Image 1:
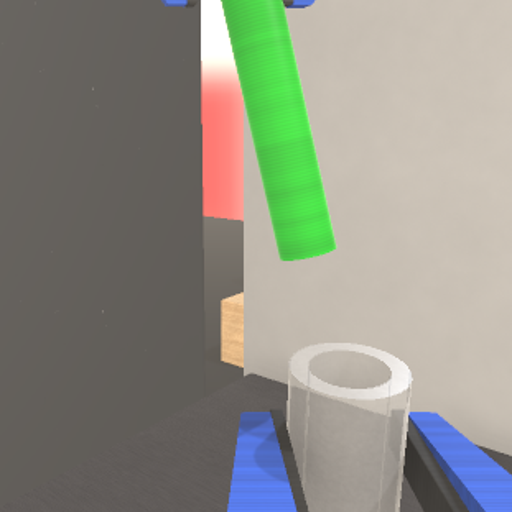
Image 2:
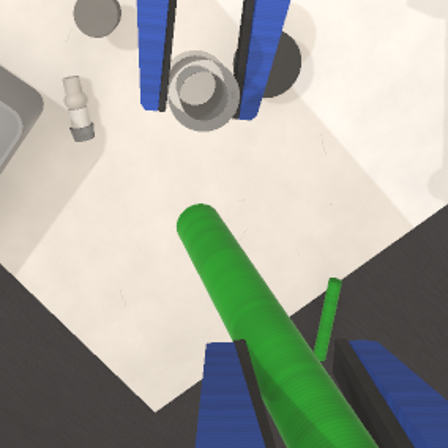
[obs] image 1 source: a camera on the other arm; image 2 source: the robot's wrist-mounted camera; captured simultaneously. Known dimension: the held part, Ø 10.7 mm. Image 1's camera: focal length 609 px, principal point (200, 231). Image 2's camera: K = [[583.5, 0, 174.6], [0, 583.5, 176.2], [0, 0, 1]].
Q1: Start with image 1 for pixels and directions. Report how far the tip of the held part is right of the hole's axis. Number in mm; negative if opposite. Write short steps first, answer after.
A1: Tip at (307, 252), hole at (349, 368)
Gap along the axis ≈ 8.5 mm
Pushed straight in, it lands at (305, 295)
Its miss has a component of 46.4 px left
Scale that way ≈ 6.14 px/mm
Offset = 46.4 / 6.14 = 7.6 mm
Answer: -7.6
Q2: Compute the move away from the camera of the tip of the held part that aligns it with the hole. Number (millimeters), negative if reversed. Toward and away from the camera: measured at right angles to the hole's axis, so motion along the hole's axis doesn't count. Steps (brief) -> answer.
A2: Tip at (307, 252), hole at (349, 368)
Gap along the axis ≈ 8.5 mm
Pushed straight in, it lands at (305, 295)
Its miss has a component of 67.7 px farther from the camera
Scale that way ≈ 2.4 px/mm
Offset = 67.7 / 2.4 = 28.2 mm
Answer: -28.2
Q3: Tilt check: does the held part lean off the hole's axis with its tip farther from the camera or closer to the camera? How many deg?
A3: Closer, 6°
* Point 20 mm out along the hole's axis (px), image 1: (358, 234)
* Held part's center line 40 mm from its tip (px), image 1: (260, 38)
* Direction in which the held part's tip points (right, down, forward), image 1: [0.23, 0.97, 0.10]
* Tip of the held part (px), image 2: (198, 224)
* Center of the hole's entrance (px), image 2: (204, 96)
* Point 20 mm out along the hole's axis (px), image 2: (211, 106)
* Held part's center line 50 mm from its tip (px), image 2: (284, 368)
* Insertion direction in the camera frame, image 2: [-0.03, -0.23, 0.97]
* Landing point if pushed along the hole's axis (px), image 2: (195, 213)
